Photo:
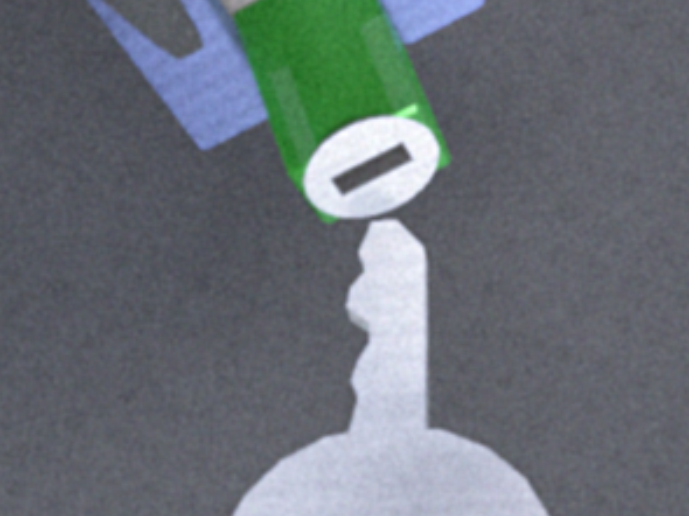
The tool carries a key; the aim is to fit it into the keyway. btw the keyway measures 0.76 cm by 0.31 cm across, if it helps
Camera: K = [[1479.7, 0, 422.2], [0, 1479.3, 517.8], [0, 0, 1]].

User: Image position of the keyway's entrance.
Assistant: (371, 168)
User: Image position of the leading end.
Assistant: (385, 228)
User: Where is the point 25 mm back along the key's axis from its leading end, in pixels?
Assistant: (386, 490)
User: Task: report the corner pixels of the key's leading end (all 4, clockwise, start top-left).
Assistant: (372, 221), (395, 220), (399, 234), (376, 236)
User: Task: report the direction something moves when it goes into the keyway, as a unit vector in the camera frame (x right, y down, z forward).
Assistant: [-0.30, -0.84, 0.45]
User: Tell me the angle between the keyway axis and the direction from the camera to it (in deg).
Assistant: 50°
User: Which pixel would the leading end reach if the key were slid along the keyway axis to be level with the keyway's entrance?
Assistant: (356, 152)
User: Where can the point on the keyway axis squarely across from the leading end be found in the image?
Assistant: (401, 244)
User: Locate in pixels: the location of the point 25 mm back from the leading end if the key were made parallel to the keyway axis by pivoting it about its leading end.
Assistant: (476, 463)
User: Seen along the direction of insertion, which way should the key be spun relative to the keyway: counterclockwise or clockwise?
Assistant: It should be spun counterclockwise.
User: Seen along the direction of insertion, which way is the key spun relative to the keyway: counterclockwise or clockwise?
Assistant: It's spun clockwise.
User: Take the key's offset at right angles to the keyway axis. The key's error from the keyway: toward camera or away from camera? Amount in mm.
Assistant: Toward camera, 3 mm.
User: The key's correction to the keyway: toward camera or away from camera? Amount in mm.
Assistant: Away from camera, 3 mm.
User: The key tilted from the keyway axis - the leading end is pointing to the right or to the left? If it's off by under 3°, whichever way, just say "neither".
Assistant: right
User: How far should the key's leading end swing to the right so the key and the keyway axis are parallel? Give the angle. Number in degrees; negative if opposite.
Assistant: -18
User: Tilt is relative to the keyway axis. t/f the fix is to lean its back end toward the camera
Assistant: true
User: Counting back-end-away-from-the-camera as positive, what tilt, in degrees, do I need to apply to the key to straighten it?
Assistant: -3 degrees
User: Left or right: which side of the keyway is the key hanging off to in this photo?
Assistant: left
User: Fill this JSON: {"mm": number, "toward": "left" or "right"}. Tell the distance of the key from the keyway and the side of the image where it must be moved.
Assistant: {"mm": 1, "toward": "right"}
